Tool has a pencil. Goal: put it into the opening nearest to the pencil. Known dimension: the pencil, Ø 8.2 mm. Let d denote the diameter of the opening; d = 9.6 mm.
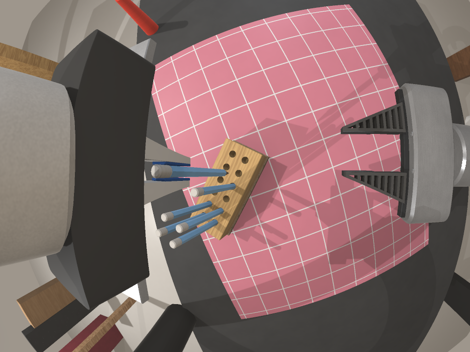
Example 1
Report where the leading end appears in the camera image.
(228, 173)
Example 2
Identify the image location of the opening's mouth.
(238, 173)
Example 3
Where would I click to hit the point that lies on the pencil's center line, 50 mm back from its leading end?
(209, 172)
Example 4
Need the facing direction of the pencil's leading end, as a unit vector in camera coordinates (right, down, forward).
[0.32, 0.00, 0.95]
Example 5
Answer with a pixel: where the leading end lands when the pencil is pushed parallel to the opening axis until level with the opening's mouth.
(238, 173)
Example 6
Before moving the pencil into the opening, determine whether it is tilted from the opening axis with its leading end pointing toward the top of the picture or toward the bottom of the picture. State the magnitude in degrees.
0 degrees
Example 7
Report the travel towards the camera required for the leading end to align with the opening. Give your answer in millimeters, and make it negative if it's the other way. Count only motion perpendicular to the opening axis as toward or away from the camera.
1
